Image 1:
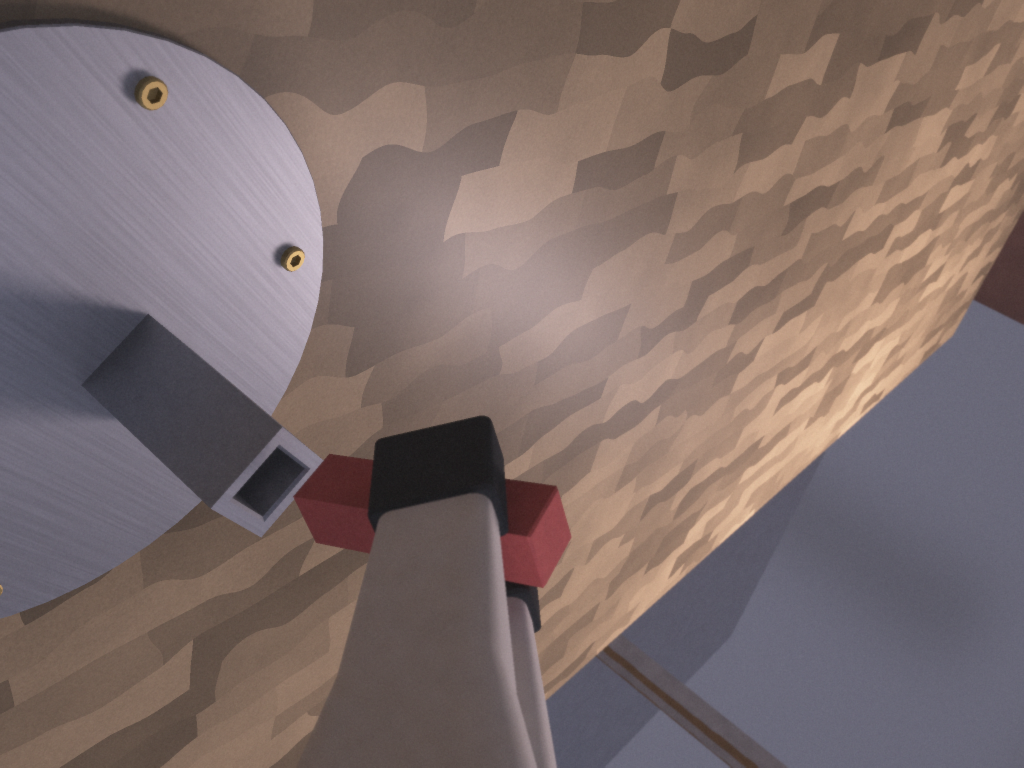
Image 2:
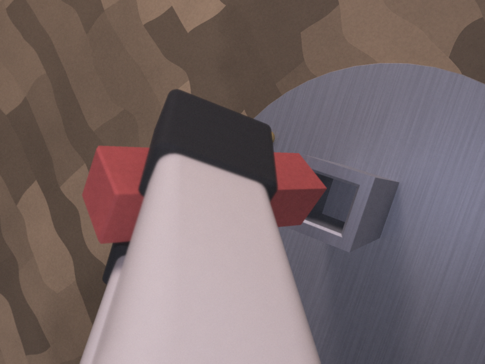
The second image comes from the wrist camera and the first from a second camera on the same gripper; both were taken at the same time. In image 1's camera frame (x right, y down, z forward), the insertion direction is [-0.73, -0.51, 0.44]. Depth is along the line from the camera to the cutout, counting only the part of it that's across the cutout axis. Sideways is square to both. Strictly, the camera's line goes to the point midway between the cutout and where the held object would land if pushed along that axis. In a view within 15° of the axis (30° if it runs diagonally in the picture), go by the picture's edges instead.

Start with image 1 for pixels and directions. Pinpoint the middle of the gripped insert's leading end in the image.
(320,497)
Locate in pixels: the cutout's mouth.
(271,484)
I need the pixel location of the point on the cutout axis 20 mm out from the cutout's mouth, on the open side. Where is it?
(361,564)
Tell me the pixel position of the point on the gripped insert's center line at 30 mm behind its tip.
(497,527)
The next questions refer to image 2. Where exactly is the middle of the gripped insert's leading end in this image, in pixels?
(301,188)
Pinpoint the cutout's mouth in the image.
(325,202)
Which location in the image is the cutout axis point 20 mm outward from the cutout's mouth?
(289,203)
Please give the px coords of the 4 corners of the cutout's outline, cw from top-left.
(310,171), (356,186), (340,233), (295,216)
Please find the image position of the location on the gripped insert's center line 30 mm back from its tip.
(152,193)
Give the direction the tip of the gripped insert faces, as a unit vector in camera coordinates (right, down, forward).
[0.79, -0.01, 0.61]
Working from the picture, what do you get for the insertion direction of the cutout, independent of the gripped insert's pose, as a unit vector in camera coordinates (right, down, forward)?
[0.44, 0.03, 0.90]
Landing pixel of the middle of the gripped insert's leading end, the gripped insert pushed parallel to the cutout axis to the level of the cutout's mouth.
(312,189)
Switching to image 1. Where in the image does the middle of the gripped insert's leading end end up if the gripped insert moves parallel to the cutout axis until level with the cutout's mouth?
(290,471)
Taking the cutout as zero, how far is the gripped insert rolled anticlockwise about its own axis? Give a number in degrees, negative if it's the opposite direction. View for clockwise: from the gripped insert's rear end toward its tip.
-25
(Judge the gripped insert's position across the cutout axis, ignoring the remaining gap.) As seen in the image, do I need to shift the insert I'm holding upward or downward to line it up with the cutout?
downward
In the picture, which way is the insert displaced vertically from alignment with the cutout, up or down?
Up
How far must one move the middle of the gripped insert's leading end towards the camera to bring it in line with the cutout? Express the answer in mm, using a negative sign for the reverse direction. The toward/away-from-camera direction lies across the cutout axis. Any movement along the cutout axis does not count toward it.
1.3
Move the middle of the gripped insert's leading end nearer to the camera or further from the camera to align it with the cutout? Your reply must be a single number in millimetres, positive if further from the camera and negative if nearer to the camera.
-1.3
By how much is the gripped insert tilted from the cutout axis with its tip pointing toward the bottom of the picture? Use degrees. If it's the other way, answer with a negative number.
24
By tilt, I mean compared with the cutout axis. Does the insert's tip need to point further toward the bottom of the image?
No
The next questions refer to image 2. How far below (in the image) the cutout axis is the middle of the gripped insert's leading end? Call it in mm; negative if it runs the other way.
-2.5
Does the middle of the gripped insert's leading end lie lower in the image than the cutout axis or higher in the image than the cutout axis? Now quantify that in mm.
Higher, 2.5 mm
